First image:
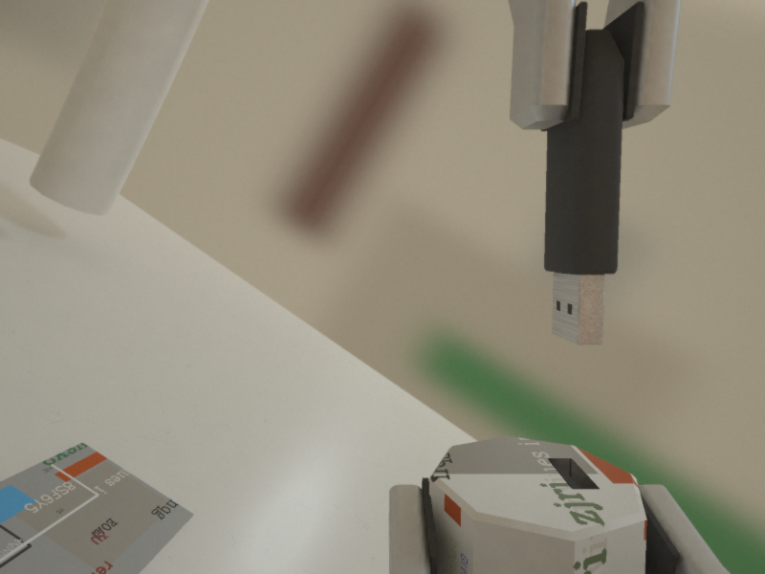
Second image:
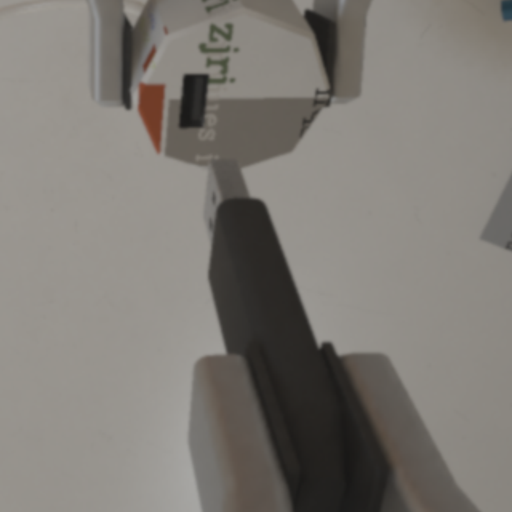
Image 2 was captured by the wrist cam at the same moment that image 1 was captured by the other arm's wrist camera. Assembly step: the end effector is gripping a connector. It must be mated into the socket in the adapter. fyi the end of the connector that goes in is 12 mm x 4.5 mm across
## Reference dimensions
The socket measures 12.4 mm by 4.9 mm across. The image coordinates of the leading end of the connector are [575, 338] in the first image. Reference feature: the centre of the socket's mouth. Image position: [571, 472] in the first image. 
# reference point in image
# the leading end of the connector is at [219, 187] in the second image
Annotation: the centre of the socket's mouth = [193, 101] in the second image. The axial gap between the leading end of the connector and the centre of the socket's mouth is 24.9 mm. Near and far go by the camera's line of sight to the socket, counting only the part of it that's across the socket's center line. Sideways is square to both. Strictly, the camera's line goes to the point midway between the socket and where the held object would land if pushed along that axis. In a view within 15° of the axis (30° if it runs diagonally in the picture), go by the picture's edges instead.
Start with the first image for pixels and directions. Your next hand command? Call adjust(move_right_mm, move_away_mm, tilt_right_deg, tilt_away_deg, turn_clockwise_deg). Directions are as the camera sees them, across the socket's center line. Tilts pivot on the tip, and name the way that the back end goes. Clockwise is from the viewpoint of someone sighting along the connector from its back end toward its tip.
adjust(0.0, 0.0, 0, 0, 0)
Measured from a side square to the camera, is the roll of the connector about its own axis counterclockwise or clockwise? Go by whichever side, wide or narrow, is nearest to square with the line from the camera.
Counterclockwise
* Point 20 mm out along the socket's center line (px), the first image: [574, 365]
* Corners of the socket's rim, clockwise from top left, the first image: [546, 458], [571, 458], [600, 489], [572, 489]
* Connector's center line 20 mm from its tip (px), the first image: [578, 227]
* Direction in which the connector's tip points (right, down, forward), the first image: [0.00, 1.00, 0.07]
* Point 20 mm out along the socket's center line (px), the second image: [213, 168]
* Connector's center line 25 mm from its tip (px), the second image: [256, 309]
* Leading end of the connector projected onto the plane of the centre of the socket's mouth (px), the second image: [193, 101]
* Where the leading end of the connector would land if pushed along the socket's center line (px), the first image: [571, 472]
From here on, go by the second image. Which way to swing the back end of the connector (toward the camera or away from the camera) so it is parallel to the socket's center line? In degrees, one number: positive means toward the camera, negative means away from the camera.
0
